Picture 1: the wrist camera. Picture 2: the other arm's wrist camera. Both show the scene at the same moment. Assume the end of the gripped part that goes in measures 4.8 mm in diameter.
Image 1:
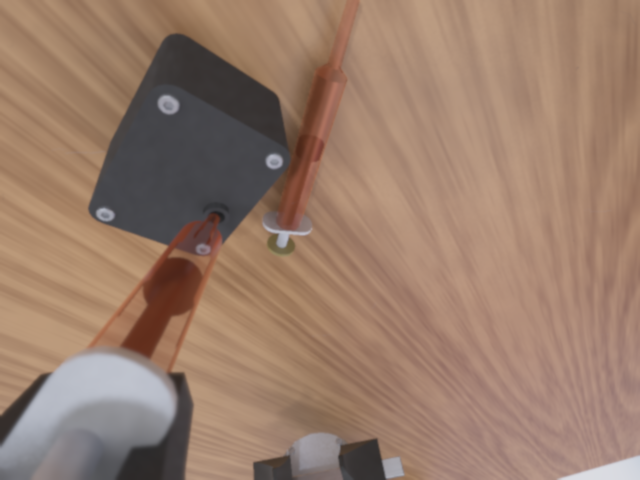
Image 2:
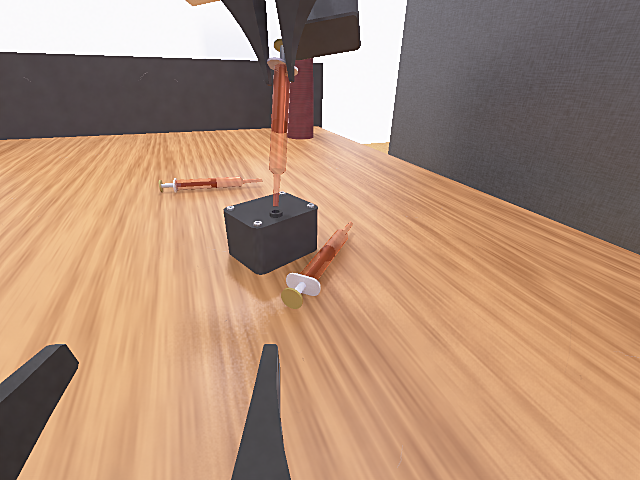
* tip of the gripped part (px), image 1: [213, 219]
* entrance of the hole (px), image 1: [216, 217]
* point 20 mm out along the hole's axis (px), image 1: [215, 262]
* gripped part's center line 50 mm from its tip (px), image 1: [180, 275]
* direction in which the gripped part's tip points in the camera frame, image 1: [-0.11, -0.28, 0.95]
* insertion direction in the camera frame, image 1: [-0.16, -0.71, 0.69]
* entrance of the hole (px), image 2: [275, 211]
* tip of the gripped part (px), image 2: [275, 206]
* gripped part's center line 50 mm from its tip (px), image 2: [279, 134]
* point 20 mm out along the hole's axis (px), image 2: [274, 183]
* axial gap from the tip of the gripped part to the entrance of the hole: 3.0 mm
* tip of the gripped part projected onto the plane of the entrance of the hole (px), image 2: [275, 210]
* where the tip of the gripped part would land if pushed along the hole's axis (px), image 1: [213, 213]

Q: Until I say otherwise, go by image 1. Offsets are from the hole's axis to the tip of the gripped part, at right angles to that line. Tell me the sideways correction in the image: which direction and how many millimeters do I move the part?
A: Right, 0.9 mm

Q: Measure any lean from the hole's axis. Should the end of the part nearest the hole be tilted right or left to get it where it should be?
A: left

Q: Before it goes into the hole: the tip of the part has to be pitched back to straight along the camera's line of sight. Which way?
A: Toward the lens

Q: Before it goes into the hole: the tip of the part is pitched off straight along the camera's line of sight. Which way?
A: Away from the lens

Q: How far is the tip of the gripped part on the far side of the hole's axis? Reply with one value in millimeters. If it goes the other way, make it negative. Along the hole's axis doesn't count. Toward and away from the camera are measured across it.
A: -2.0
